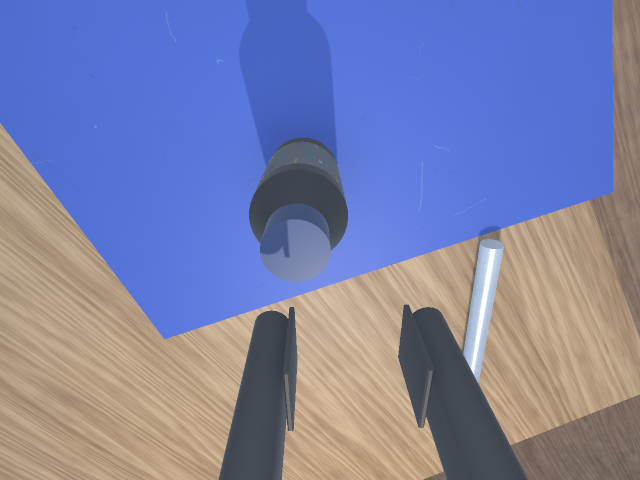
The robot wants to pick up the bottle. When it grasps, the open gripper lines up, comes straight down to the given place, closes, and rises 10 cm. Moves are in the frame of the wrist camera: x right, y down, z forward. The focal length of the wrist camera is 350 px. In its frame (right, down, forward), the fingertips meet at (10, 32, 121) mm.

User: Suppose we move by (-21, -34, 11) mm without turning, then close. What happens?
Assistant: The fingers miss it, and close on air.

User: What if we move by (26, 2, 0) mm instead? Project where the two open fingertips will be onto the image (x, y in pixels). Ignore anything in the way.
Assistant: (372, 338) and (476, 335)

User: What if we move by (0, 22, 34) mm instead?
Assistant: (301, 362) and (382, 360)

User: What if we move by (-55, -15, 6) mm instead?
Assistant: (145, 288) and (245, 286)

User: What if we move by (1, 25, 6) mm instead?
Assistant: (299, 397) and (398, 395)

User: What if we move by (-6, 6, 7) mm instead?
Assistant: (279, 343) and (378, 341)

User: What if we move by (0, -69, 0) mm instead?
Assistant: (296, 133) and (400, 131)
